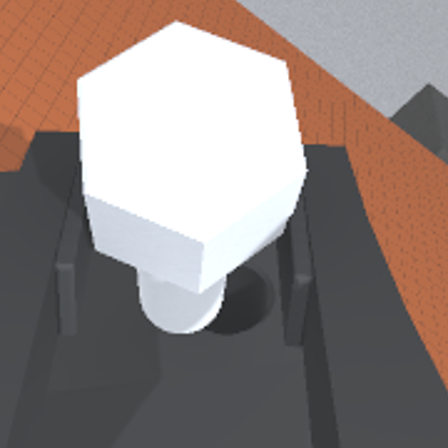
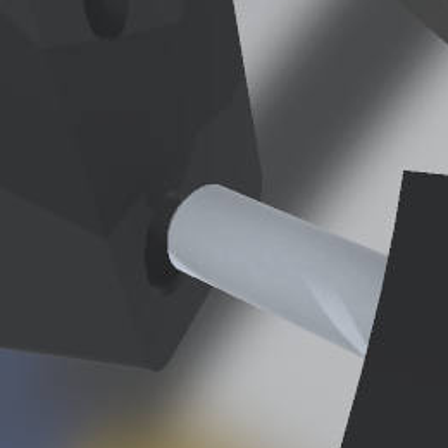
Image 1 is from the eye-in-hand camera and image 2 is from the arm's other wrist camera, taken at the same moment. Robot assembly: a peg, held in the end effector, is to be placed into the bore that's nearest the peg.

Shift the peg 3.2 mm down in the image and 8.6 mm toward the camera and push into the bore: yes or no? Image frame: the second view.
No. That move goes the wrong way. Swing the peg's back end 14 degrees up in the image and 14 degrees away from the camera, pivoting on its tip. Shift the peg 3.2 mm down in the image and 8.6 mm away from the camera. Then guide it straight in.

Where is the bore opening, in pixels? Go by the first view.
x=226, y=294

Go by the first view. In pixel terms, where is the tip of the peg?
x=181, y=295

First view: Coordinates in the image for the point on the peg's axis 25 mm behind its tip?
x=183, y=242

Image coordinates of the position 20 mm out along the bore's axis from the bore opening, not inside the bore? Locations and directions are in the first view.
x=224, y=219

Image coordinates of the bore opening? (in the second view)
x=171, y=243

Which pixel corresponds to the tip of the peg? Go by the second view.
x=193, y=224

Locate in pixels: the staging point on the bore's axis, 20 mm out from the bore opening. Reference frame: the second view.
x=292, y=257

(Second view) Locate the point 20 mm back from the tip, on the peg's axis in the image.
x=302, y=273

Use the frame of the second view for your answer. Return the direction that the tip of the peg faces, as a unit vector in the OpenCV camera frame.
[-0.86, -0.34, 0.37]

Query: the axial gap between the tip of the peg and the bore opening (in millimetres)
7.2

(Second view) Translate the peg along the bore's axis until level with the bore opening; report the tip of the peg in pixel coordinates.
x=148, y=219

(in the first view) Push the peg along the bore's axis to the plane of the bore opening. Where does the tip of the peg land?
x=183, y=320

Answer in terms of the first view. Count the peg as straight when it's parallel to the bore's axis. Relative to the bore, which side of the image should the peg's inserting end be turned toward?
Right

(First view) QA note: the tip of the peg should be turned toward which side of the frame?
Right
